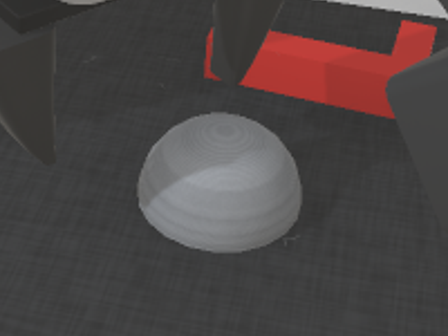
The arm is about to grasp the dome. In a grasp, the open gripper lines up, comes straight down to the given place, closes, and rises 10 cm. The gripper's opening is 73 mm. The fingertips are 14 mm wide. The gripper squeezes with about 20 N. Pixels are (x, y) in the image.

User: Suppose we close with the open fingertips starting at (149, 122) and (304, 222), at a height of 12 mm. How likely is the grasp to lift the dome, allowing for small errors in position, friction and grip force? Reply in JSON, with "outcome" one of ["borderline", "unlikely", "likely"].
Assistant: {"outcome": "borderline"}
